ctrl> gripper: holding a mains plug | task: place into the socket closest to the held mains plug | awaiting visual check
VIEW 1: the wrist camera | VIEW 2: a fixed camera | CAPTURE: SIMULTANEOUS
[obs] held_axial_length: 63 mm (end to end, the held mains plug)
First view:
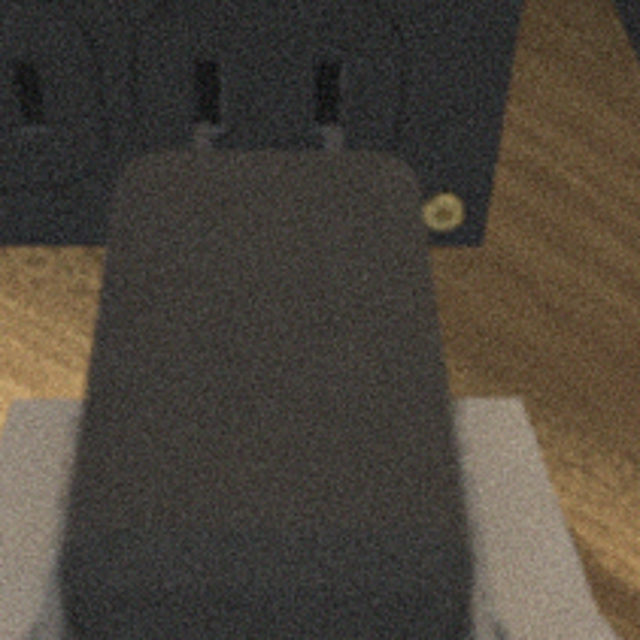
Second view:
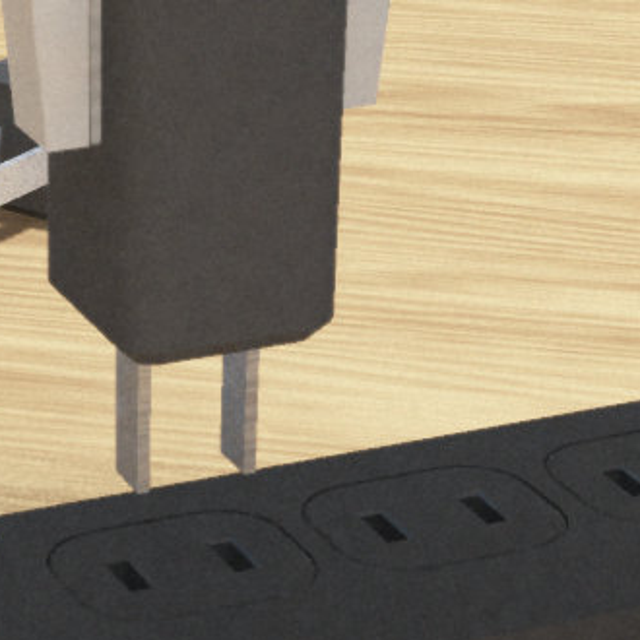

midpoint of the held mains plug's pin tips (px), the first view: (268, 151)
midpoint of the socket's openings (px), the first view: (268, 97)
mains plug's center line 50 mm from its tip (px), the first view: (266, 532)
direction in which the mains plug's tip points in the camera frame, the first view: [0.00, -0.75, 0.66]
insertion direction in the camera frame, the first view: [0.00, -0.75, 0.66]
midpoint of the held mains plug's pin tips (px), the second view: (185, 474)
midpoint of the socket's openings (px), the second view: (181, 563)
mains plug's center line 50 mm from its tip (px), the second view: (193, 37)
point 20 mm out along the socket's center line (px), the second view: (184, 401)
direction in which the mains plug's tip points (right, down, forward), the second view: [0.02, 0.88, 0.47]
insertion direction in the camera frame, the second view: [0.02, 0.88, 0.47]
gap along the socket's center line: 11.4 mm
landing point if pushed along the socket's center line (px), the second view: (183, 565)
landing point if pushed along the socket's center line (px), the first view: (268, 93)

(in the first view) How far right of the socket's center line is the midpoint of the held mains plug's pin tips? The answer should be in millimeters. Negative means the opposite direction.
0.0

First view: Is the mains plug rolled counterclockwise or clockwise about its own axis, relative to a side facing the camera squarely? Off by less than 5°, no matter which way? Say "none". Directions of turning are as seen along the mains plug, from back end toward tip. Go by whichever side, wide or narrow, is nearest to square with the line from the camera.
none

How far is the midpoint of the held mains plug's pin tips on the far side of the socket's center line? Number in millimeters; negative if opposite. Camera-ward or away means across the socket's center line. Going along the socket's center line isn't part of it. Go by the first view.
-0.5

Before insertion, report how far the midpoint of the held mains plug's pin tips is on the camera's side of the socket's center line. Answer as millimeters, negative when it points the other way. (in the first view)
0.5
